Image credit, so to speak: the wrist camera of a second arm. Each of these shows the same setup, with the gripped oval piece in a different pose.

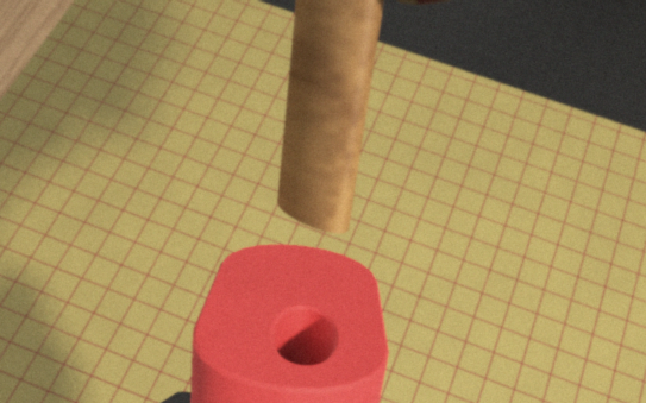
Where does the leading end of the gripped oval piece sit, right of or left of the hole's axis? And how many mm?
left, 0.7 mm

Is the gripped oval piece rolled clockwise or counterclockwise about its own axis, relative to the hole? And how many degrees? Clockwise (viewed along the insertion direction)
counterclockwise, 31 degrees
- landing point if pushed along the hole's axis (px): (299, 313)
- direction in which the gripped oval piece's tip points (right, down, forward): [-0.11, 0.86, 0.50]

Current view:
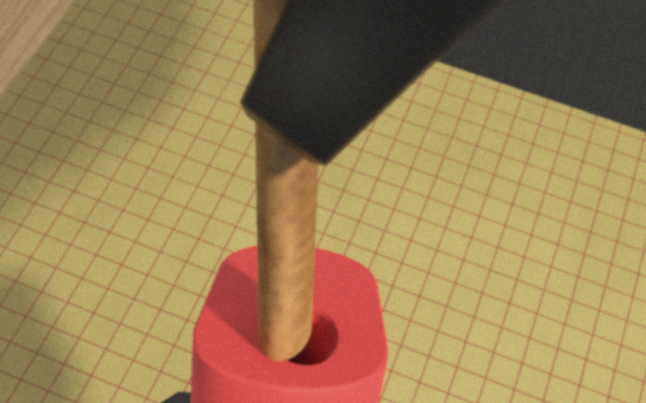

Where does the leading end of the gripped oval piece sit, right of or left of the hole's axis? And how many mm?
left, 1.7 mm

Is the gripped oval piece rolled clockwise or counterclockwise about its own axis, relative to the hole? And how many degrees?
clockwise, 4 degrees

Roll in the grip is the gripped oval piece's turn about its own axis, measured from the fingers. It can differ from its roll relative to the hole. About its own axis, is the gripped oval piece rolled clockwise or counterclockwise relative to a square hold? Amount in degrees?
clockwise, 4 degrees
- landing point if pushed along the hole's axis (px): (284, 335)
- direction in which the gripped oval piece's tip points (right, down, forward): [-0.02, 0.82, 0.57]
